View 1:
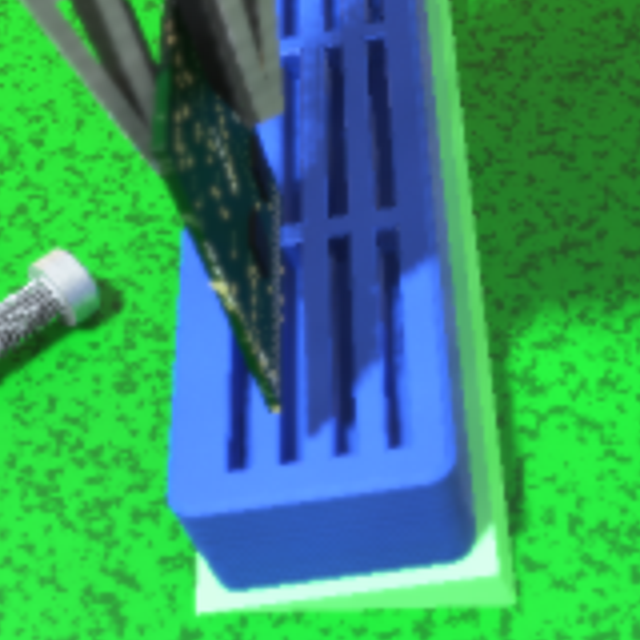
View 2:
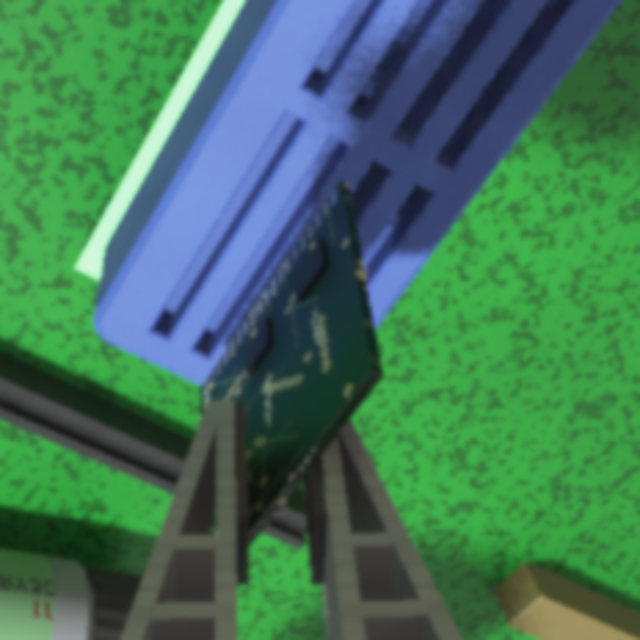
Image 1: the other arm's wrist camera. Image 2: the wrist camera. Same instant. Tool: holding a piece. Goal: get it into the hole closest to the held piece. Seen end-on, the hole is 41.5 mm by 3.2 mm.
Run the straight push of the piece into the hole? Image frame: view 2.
Yes. It's lined up and straight, so push it straight in.

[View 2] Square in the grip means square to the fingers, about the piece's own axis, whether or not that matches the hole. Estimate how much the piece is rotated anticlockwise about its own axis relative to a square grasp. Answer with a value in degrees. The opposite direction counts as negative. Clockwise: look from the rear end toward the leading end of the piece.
-30.5
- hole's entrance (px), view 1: (291,345)
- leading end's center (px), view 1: (275,299)
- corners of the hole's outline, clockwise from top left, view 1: (280,243), (300,240), (302,459), (279,462)
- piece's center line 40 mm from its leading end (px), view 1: (187,75)
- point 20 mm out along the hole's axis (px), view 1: (254,252)
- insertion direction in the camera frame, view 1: [0.18, 0.55, 0.82]
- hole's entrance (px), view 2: (266,254)
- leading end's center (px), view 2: (270,291)
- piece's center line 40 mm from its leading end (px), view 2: (280,458)
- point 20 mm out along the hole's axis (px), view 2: (271,323)
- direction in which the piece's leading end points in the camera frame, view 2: [0.00, -0.63, 0.78]
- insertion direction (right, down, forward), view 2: [0.00, -0.62, 0.78]
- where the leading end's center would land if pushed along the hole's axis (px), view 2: (268,257)
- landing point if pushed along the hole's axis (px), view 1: (294,345)

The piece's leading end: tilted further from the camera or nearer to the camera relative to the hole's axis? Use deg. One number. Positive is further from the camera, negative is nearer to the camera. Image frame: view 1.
+0.4
